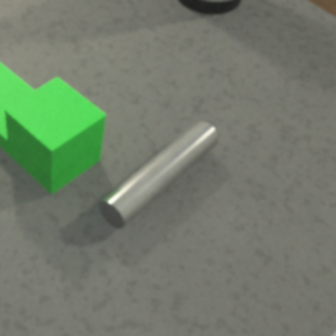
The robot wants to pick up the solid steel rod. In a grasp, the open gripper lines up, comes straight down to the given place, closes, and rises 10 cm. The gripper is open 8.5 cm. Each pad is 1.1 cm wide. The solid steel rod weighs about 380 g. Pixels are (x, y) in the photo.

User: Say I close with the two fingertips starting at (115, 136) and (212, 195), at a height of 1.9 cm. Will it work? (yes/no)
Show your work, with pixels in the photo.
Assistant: Way in: clear.
The fingers overlap it by 0.4 cm from their tips.
They meet a corner or a slope.
That's too steep for friction to hold.
Answer: no
